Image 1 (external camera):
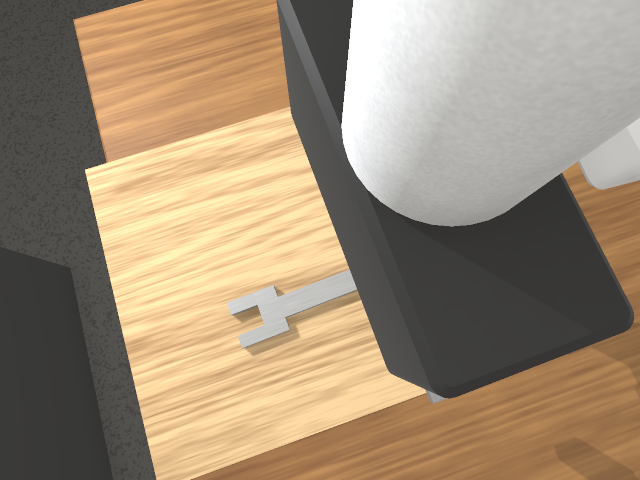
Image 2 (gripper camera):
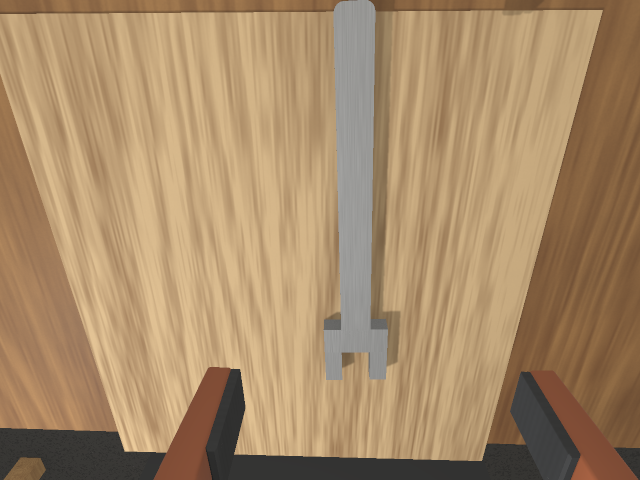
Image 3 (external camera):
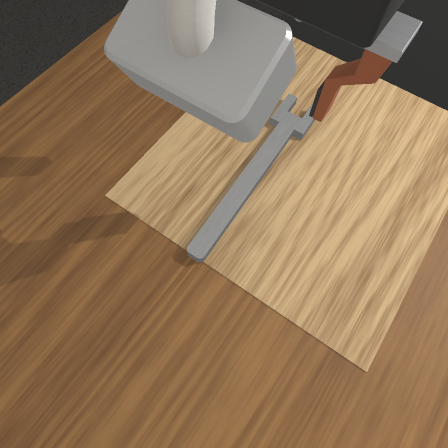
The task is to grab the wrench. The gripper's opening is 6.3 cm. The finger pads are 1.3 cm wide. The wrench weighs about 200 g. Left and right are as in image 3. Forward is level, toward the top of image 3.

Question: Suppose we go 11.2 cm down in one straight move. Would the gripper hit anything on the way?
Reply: Yes
